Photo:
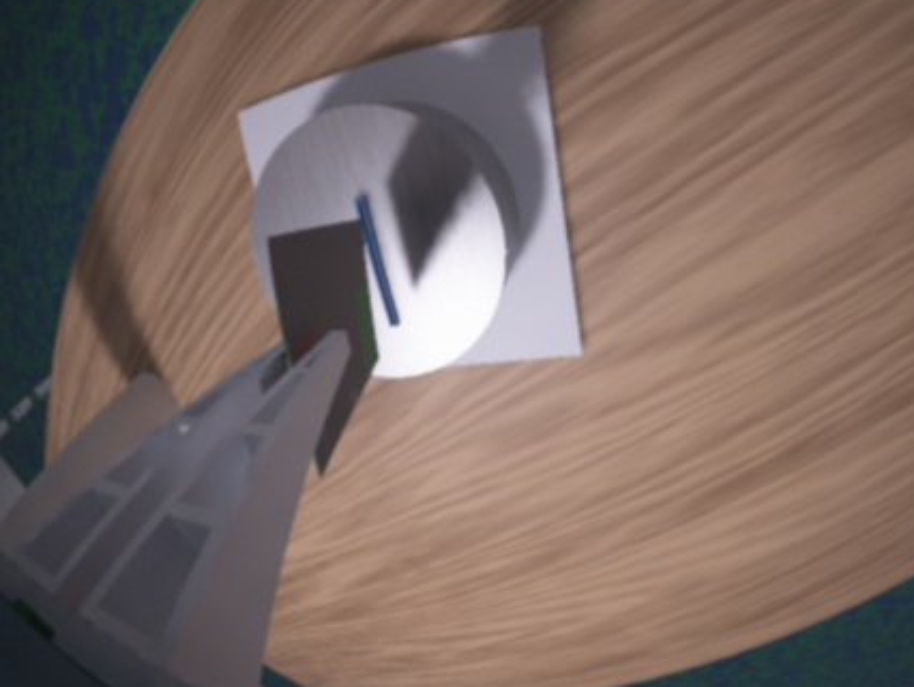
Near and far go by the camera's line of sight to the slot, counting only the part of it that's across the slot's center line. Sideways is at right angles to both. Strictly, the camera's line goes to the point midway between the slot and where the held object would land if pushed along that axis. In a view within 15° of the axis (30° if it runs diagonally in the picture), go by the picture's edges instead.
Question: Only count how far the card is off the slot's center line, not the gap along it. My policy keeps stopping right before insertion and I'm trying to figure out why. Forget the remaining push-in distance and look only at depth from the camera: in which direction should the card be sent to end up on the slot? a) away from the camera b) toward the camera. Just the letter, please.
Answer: a

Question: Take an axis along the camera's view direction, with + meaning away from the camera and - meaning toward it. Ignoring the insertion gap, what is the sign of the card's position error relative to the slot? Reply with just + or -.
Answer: -

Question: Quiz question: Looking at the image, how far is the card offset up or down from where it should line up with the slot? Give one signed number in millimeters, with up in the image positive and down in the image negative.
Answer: -5 mm

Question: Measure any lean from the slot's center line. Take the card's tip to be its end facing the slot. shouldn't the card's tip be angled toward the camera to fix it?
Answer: yes

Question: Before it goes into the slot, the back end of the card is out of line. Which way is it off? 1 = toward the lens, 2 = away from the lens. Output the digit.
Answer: 1

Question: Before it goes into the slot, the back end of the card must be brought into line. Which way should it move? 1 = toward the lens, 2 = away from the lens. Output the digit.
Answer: 2

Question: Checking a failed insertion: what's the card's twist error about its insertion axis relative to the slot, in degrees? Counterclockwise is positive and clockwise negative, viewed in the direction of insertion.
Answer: -6°

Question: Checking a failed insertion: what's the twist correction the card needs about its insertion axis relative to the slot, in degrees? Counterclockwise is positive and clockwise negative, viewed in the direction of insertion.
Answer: 6°
